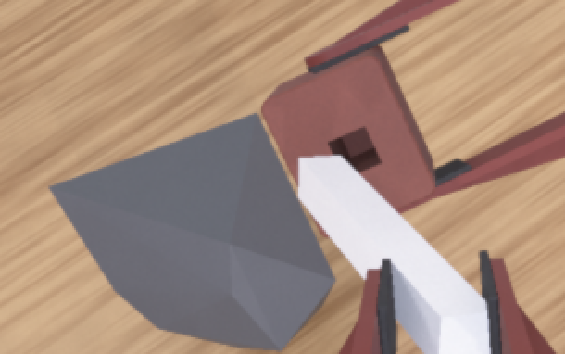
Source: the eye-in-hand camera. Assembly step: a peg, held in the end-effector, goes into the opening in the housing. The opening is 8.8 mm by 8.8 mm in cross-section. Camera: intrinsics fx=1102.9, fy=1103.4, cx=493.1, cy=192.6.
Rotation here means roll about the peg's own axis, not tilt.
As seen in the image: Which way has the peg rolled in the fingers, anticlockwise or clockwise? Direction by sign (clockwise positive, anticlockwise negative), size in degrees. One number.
+9
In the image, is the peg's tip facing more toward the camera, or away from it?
Away
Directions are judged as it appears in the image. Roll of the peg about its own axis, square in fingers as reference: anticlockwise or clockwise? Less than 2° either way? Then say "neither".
Clockwise
